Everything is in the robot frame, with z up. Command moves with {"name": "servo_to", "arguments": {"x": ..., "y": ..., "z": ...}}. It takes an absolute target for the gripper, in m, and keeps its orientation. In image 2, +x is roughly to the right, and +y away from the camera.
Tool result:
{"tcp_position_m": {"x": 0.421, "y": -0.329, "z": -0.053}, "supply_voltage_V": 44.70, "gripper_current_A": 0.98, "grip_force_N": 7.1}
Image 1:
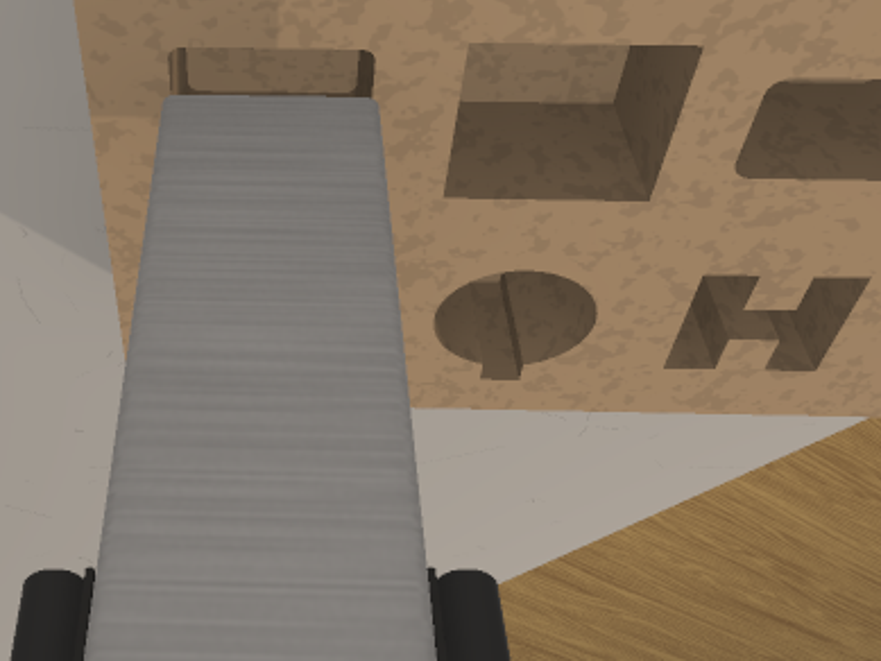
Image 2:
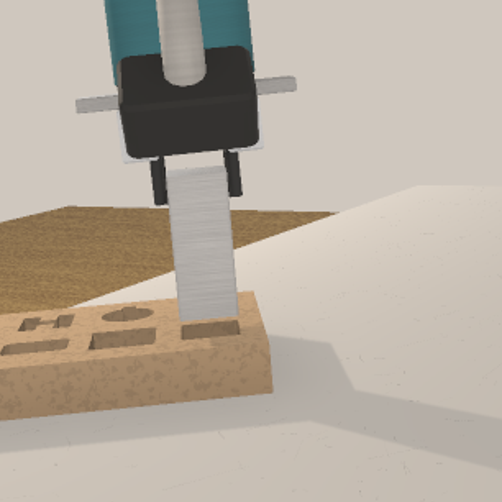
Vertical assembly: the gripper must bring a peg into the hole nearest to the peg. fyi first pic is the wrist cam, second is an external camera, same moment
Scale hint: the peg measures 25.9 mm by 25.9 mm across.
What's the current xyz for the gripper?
{"x": 0.421, "y": -0.329, "z": -0.053}
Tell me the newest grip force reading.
7.1 N
